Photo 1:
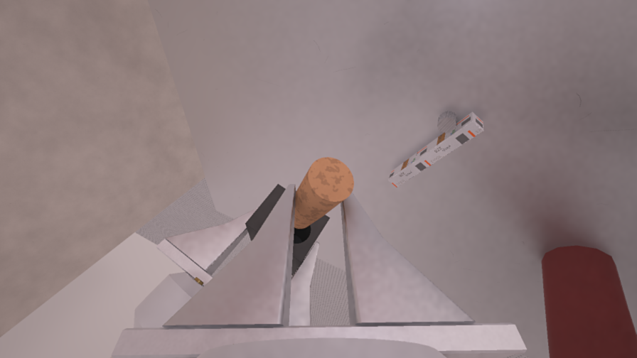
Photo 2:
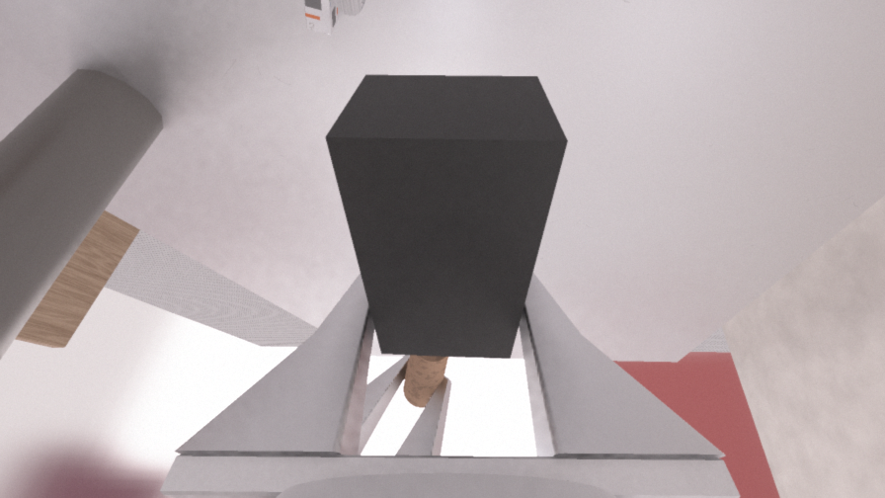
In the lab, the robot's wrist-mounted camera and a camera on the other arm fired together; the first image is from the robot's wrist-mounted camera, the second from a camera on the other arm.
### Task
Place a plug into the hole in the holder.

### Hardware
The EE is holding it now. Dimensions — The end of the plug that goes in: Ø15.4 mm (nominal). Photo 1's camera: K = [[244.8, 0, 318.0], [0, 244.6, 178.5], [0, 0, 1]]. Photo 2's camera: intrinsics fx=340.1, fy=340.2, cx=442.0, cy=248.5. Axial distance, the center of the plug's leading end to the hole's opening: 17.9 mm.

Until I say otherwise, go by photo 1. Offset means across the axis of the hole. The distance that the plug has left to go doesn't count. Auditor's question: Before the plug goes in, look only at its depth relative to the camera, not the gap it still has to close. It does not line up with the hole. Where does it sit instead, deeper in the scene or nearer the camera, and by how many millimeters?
Deeper in the scene, 2 mm
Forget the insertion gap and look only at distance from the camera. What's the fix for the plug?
Move it toward the camera.
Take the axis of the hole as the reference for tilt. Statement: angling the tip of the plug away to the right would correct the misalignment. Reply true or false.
true
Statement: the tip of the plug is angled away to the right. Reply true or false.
false
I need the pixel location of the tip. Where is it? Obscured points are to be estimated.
(299, 215)
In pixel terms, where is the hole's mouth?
(296, 229)
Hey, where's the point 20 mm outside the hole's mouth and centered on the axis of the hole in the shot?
(300, 217)
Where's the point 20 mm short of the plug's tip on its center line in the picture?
(311, 201)
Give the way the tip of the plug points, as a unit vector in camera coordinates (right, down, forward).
[-0.31, 0.41, 0.86]
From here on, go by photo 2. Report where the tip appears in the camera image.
(432, 343)
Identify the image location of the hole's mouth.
(427, 317)
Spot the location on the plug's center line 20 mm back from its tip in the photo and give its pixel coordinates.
(426, 367)
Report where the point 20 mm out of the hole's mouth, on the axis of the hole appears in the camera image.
(429, 350)
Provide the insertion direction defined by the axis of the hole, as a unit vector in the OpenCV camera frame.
[-0.01, -0.72, -0.69]
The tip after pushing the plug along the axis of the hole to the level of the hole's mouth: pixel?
(431, 313)
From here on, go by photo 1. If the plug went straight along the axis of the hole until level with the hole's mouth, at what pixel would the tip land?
(296, 225)
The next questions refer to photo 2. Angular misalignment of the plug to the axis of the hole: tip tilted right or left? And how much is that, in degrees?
8 degrees right
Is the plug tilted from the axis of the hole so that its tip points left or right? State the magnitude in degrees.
8 degrees right
